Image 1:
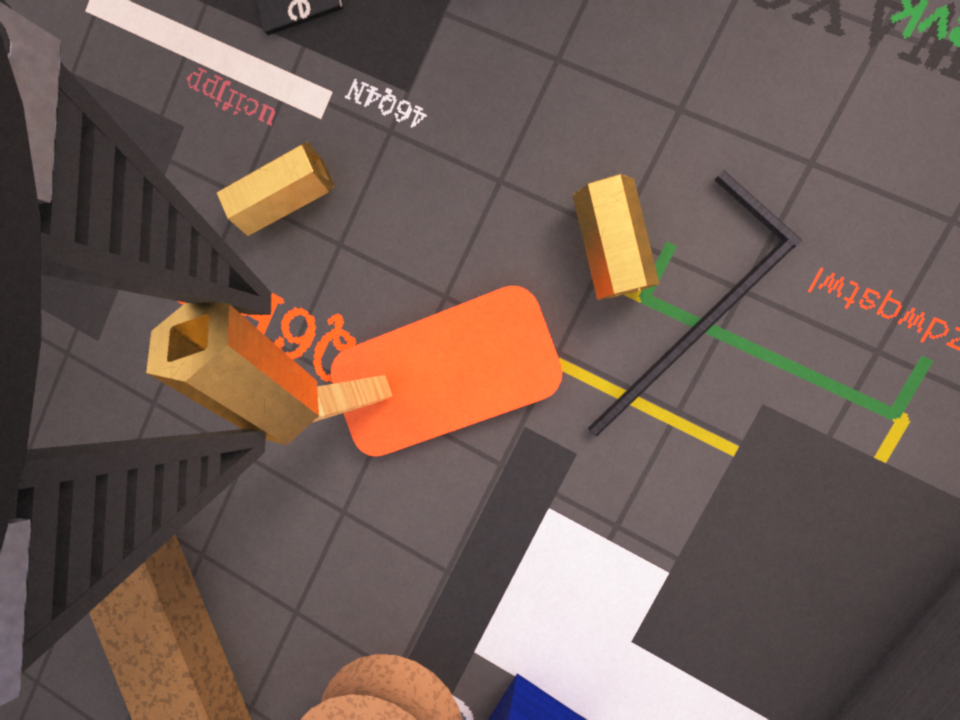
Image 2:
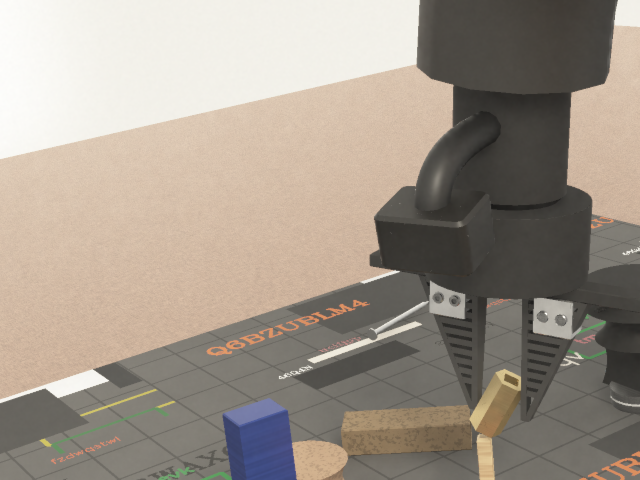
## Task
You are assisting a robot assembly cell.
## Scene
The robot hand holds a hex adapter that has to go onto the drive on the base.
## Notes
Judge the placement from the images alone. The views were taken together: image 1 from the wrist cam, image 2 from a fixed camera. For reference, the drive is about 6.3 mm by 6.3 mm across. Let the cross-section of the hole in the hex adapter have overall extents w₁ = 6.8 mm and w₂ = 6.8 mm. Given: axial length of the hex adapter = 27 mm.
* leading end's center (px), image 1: (286, 409)
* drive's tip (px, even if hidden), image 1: (302, 407)
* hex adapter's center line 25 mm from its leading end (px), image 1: (198, 345)
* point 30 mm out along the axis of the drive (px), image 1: (200, 431)
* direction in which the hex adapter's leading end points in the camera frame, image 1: [0.25, 0.47, 0.85]
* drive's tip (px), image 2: (483, 435)
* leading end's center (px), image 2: (484, 427)
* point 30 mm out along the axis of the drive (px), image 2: (478, 374)
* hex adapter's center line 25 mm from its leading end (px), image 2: (509, 384)
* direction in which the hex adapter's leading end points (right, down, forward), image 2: [-0.38, 0.82, 0.43]
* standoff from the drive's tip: 3.8 mm
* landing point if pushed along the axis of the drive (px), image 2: (485, 434)
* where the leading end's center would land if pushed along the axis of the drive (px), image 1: (296, 406)
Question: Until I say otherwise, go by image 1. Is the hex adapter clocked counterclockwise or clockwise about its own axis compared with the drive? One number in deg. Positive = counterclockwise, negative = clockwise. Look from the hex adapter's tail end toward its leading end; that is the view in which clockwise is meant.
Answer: -1
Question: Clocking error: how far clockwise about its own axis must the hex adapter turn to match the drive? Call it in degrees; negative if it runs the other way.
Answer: -1
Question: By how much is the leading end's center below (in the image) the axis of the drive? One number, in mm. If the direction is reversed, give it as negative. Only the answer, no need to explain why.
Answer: -0.4
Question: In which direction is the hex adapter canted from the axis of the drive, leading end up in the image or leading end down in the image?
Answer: down
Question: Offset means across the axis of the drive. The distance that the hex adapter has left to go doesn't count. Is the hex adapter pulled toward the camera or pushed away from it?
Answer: pushed
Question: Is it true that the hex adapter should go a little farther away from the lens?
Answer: No
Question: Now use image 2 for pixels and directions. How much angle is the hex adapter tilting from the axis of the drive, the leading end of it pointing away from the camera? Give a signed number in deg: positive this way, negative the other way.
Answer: 8
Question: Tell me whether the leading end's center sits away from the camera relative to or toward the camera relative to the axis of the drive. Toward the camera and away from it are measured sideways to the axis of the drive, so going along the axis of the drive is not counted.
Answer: away
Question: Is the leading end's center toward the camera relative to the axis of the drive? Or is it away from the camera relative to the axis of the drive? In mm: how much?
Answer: away, 1.0 mm
